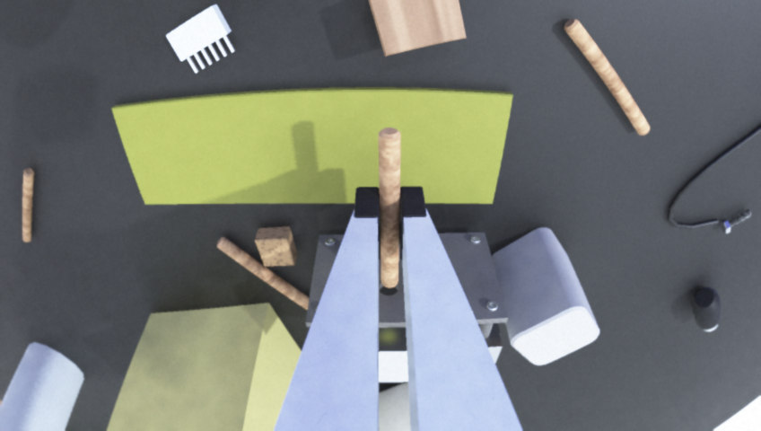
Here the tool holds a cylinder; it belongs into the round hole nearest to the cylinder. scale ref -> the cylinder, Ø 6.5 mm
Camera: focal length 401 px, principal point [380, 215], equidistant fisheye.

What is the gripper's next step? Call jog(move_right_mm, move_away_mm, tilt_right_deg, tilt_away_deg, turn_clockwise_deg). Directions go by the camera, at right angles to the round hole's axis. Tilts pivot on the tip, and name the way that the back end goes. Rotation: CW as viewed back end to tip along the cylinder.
jog(-0.4, 0.8, 0, 0, 0)
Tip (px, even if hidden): [389, 282]
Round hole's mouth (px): [388, 288]
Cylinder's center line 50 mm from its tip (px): [389, 171]
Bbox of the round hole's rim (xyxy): [378, 280, 398, 295]
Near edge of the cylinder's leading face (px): [389, 287]
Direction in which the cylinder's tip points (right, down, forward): [0.02, 0.78, 0.62]
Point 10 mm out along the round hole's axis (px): [388, 270]
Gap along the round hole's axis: 3.9 mm
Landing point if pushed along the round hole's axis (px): [389, 289]
